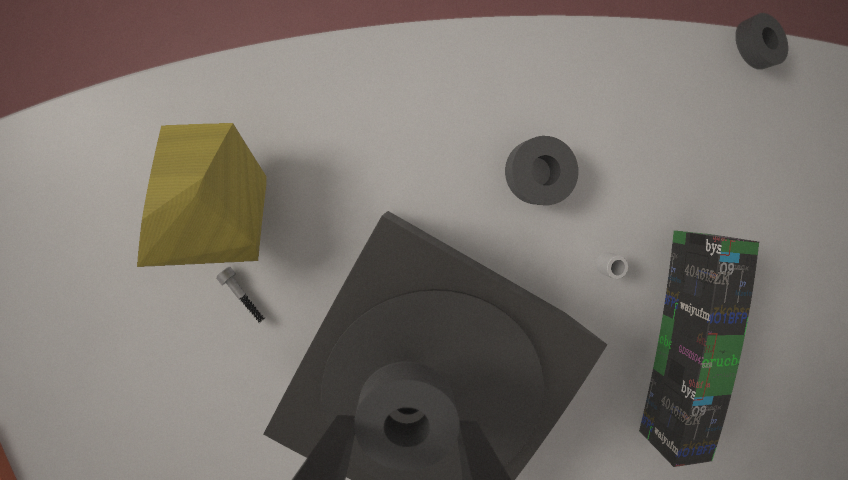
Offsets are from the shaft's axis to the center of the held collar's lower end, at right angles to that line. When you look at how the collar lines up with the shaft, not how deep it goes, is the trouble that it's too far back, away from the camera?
Yes
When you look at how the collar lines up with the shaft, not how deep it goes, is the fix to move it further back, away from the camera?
No
